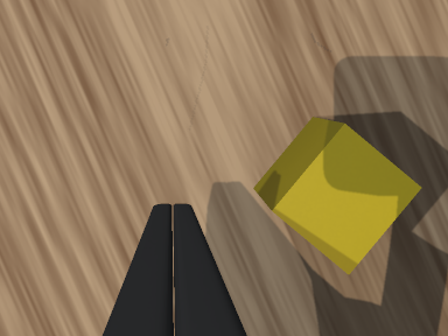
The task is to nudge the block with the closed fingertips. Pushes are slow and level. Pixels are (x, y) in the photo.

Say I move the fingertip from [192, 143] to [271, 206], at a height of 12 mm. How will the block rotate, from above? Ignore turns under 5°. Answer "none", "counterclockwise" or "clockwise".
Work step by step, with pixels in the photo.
In the photo, it goes mostly right.
The center of mass is at [329, 188]. Projected to the push's height, it's at [324, 185].
The push's line passes below the center of mass.
Pushing right, below the center of mass, turns it counterclockwise.
Answer: counterclockwise
